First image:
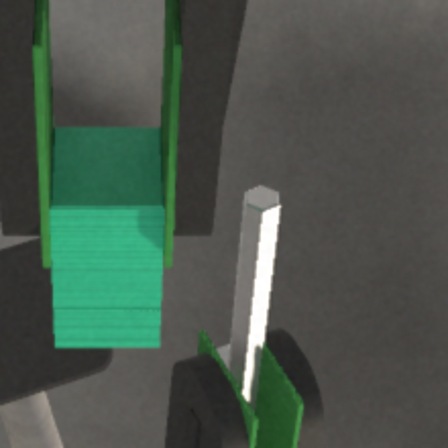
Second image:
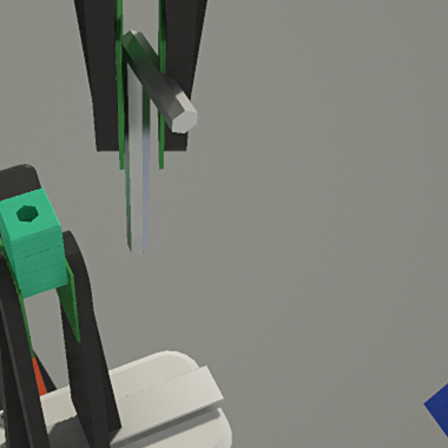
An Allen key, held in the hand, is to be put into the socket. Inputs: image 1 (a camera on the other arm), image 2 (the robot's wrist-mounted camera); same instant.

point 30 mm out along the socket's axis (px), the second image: (12, 123)
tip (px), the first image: (262, 197)
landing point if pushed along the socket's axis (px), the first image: (262, 196)
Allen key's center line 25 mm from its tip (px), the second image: (137, 172)
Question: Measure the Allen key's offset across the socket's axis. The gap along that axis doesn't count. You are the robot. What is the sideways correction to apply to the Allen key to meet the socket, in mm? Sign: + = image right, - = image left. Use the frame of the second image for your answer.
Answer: -25.1 mm
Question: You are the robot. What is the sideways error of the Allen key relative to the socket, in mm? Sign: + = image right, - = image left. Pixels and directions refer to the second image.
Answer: +25.1 mm
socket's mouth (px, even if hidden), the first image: (107, 307)
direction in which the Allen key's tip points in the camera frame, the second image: [0.03, 0.68, 0.73]
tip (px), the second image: (138, 246)
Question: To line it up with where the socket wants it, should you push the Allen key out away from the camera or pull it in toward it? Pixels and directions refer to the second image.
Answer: Push out
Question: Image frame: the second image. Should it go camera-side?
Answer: No.
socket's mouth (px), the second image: (27, 213)
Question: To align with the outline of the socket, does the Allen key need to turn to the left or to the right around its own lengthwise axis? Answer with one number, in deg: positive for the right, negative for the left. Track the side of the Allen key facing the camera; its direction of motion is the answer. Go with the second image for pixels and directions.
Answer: 0
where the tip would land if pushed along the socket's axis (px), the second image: (138, 246)
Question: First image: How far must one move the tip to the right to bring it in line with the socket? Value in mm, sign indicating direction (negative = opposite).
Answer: -18.9
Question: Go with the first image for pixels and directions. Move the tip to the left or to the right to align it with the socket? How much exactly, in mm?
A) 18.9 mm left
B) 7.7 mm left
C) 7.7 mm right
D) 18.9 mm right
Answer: A
